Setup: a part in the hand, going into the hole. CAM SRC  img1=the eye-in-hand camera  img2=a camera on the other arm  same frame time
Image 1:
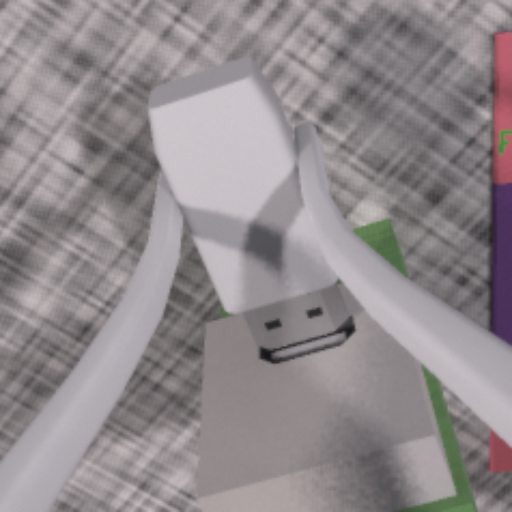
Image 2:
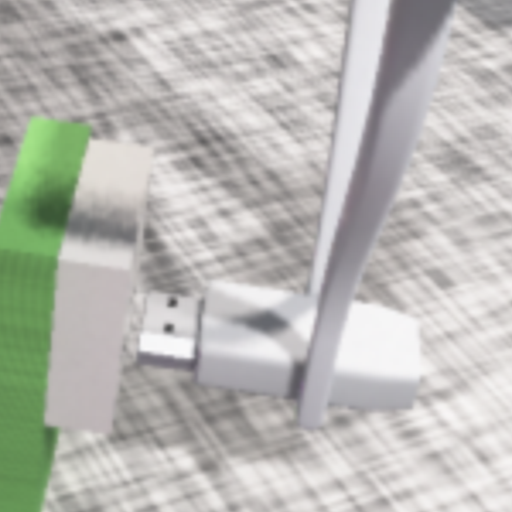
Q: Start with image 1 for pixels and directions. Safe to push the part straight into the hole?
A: Yes. It's lined up and straight, so guide it straight in.

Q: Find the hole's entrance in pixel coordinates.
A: (306, 341)

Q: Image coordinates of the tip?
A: (302, 331)

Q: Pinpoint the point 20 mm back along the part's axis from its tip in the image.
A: (256, 219)

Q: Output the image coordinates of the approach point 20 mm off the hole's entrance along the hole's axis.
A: (261, 231)

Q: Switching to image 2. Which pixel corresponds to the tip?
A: (141, 322)

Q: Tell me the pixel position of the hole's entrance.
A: (128, 320)

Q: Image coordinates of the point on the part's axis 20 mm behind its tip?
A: (270, 341)

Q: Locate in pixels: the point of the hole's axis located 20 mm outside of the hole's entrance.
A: (257, 339)

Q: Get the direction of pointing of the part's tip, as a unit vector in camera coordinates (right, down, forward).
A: [-0.99, -0.14, 0.06]

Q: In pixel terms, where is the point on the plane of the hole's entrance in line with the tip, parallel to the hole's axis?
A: (128, 320)

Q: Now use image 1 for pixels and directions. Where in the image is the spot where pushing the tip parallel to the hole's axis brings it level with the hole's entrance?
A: (306, 341)
